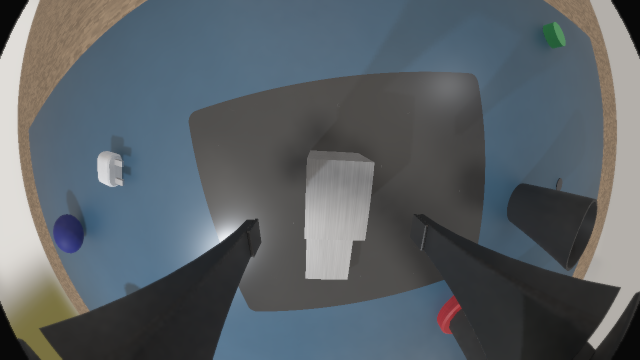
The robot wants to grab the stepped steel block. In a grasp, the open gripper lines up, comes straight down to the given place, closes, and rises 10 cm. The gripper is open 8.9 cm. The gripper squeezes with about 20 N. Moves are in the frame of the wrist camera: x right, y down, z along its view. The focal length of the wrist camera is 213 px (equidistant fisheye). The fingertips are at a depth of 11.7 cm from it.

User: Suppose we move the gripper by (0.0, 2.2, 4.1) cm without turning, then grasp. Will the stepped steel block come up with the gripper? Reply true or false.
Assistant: false

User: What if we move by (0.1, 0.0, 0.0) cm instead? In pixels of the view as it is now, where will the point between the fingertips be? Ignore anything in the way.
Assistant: (338, 230)
